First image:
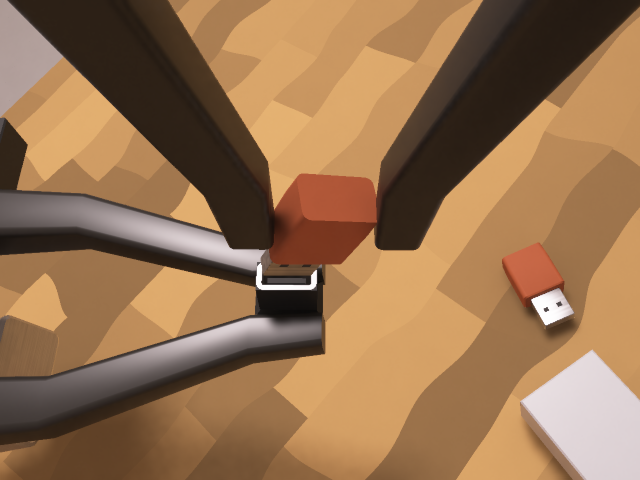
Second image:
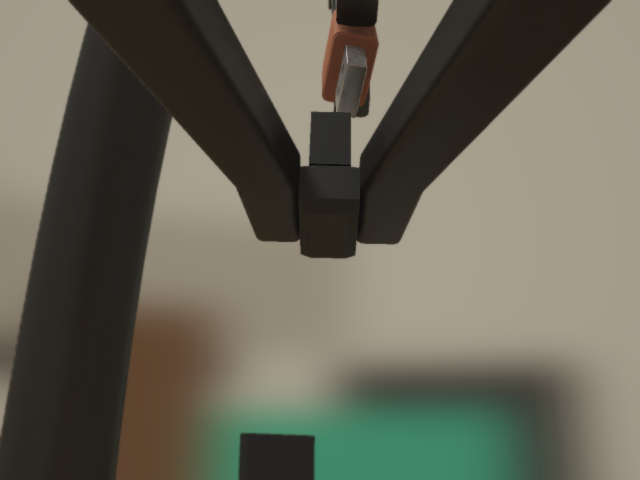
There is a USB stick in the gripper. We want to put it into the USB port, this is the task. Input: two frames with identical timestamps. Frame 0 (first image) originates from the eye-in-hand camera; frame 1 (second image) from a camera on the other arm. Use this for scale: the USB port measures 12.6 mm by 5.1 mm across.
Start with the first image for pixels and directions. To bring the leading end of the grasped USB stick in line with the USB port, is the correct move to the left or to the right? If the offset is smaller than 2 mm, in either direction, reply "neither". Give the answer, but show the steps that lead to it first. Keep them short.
Tip at (286, 266), USB port at (286, 276)
Gap along the axis ≈ 14.2 mm
Pushed straight in, it lands at (288, 291)
Its miss has a component of 0.5 px to the right
Scale that way ≈ 4.02 px/mm
Offset = 0.5 / 4.02 = 0.1 mm
So: neither

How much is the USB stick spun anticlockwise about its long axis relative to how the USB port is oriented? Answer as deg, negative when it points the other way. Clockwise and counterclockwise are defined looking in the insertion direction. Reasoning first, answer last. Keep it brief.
Across its tip, its midline runs from (261, 266) to (310, 267)
Matched to the USB port, that would run from (260, 262) to (310, 271)
So it's rolled about 10° anticlockwise
So: 10

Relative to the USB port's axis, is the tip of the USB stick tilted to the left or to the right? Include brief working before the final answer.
Tip at (286, 266)
30 mm back along its center line: (336, 201)
If it were straight, that would be at (278, 198)
The difference has a component of 57.6 px to the right
At about 5.24 px/mm, that's 57.6 / 5.24 = 11.0 mm
Its back end leans asin(11.0 / 30) = 22° that way, so its tip points to the left
So: left

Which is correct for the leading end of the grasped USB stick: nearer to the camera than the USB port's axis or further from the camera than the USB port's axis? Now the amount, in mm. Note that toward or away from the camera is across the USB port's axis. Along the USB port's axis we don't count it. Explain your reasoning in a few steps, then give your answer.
The first image: tip at (286, 266), USB port at (286, 276)
The second image: tip at (351, 91), USB port at (330, 138)
Let g be the gap along the axis, d the offset away from the first image's camera, and s the offset to the right in the first image
s ≈ 0.1 mm
In the first image it looks 2.1 mm out along the axis: 0.42 g + 0.91 d = 2.1
In the second image it looks 10.1 mm out along the axis: 0.74 g + 0.09 d - 0.67 s = 10.1
Solving: g = 14.3 mm, d = -4.3 mm
So: nearer, 4.3 mm

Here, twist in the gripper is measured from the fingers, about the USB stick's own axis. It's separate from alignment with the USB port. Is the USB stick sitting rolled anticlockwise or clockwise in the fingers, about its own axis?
anticlockwise

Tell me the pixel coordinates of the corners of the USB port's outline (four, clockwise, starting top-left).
(261, 266), (311, 266), (311, 285), (261, 285)

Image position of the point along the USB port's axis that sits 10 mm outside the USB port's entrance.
(284, 258)

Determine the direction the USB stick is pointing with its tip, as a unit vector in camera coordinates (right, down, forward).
[-0.36, 0.45, 0.82]

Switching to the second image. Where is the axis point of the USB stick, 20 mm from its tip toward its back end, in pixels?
(348, 59)

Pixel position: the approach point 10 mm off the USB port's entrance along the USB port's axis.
(331, 103)

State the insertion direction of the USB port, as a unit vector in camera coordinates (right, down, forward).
[-0.03, 0.83, -0.55]

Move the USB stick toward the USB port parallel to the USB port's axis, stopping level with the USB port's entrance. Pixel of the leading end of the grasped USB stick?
(351, 141)
